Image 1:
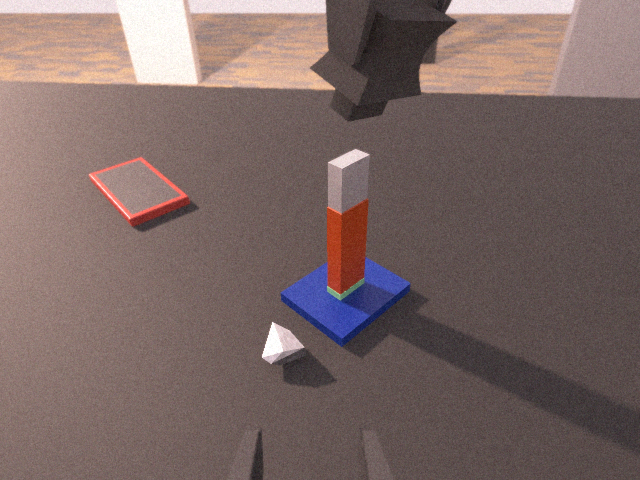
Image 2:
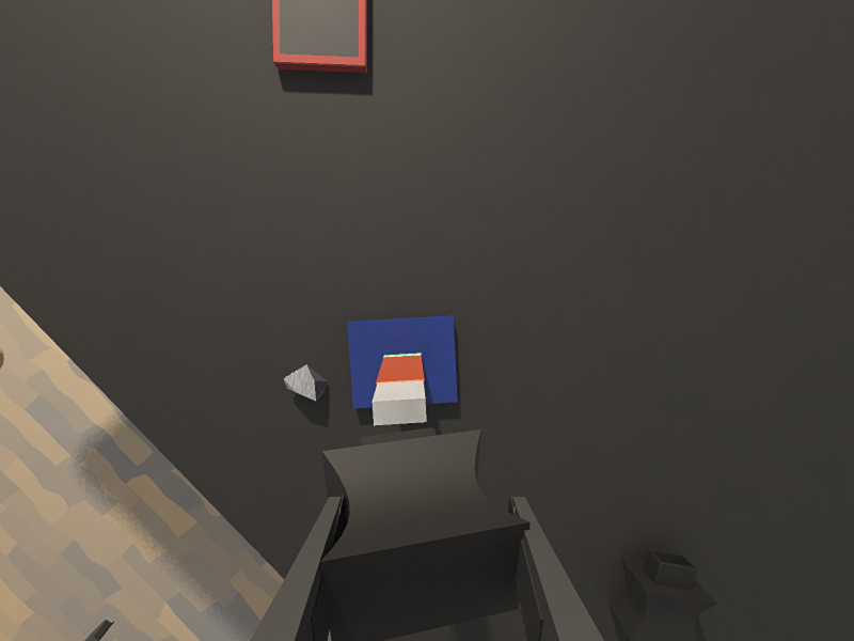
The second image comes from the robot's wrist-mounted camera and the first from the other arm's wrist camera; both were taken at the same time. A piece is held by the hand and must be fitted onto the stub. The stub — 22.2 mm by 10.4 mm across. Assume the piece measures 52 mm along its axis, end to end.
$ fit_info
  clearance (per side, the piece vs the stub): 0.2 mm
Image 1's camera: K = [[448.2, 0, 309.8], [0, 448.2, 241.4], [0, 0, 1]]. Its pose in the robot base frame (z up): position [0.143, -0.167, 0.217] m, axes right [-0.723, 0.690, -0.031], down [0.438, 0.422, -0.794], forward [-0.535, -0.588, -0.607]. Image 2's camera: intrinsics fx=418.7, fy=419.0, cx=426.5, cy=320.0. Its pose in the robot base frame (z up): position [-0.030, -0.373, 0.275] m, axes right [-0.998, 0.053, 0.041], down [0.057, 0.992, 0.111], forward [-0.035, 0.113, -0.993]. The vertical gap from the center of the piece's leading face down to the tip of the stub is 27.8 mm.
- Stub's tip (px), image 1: (348, 158)
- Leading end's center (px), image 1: (356, 110)
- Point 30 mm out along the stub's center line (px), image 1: (350, 104)
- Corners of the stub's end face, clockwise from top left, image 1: (327, 162), (355, 148), (369, 154), (341, 168)
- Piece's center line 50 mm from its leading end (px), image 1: (397, 7)
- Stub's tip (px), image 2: (399, 411)
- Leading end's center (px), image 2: (398, 448)
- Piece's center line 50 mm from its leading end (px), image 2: (428, 582)
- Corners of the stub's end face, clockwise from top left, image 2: (372, 401), (425, 398), (426, 422), (373, 425)
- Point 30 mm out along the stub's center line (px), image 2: (397, 440)
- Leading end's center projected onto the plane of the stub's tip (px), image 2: (399, 421)
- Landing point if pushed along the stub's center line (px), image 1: (354, 160)
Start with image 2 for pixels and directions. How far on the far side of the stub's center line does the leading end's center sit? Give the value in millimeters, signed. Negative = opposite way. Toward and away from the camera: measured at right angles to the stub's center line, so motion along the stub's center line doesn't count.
4
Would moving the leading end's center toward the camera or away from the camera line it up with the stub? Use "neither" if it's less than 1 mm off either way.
Toward
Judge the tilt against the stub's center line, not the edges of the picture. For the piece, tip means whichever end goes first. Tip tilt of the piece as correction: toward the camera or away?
As correction, the tip should be tilted 16.2° away from the camera.
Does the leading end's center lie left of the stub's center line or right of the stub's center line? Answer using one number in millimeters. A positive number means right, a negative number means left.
0
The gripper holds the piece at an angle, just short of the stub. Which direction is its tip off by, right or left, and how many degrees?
Left, 11.3 degrees
